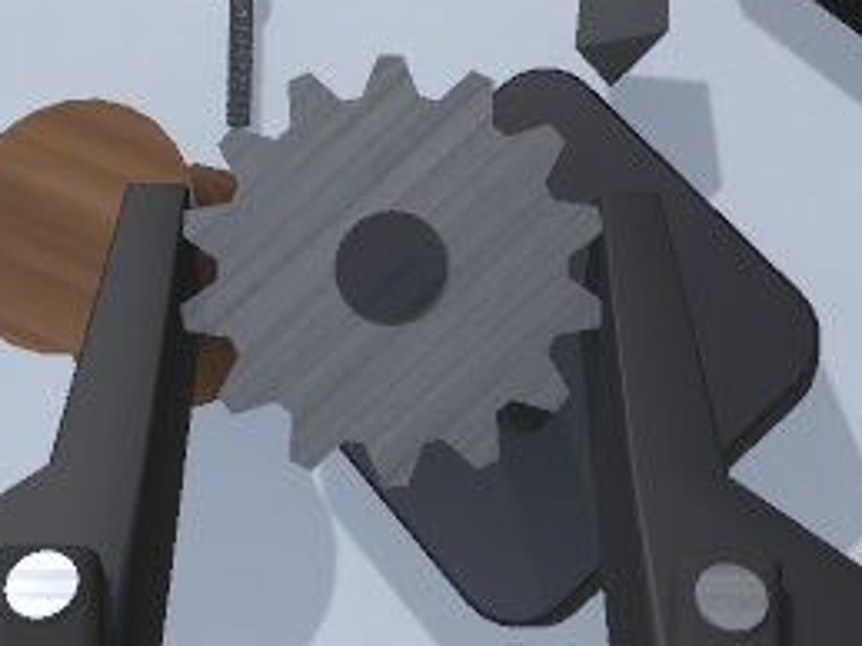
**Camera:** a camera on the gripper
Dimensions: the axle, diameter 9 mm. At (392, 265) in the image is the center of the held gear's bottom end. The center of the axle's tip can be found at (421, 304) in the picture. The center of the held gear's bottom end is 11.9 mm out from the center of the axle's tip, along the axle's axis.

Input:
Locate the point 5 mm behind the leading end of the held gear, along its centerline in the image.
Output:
(392, 267)

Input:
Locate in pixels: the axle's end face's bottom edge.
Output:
(421, 352)

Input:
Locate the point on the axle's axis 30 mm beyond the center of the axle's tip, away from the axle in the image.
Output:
(338, 225)

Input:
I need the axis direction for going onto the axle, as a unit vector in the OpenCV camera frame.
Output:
[0.23, 0.32, 0.92]

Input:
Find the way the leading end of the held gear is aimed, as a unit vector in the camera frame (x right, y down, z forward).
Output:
[0.00, 0.08, 1.00]

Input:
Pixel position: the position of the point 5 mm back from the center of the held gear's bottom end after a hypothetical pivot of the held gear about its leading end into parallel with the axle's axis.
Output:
(378, 252)

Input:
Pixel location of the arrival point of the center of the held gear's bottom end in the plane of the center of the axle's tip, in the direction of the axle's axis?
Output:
(421, 293)

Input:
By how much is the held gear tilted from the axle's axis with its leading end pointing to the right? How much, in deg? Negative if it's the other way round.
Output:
-13

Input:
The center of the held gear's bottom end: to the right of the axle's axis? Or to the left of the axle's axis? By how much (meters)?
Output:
0.000 m

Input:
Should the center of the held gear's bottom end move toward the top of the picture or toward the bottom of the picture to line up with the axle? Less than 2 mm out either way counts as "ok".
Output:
ok

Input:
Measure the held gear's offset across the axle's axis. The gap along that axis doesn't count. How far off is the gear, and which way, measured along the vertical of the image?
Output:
1 mm toward the top

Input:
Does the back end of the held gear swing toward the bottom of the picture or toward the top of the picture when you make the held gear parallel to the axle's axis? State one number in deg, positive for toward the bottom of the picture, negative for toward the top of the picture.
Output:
-14

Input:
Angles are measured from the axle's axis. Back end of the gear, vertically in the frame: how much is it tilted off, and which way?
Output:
14°, down
